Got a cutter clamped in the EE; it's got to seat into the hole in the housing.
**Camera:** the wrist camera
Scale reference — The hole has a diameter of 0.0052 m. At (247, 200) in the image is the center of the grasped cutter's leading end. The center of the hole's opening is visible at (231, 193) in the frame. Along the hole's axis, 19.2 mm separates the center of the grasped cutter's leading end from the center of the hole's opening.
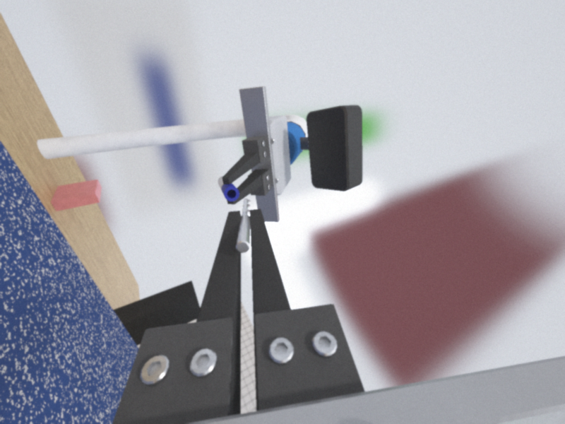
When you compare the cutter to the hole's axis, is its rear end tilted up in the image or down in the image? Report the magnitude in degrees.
Up, 1 degree

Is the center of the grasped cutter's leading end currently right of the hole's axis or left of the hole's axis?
Right

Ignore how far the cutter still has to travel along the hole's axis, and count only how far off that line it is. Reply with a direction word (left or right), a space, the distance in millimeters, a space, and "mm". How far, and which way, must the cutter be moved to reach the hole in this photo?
left 5 mm

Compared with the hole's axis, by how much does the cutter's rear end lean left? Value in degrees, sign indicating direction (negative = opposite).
12
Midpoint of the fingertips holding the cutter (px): (245, 214)
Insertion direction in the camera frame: [-0.33, -0.27, 0.91]
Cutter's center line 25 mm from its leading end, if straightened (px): (258, 214)
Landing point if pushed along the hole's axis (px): (240, 193)
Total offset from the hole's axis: 5 mm
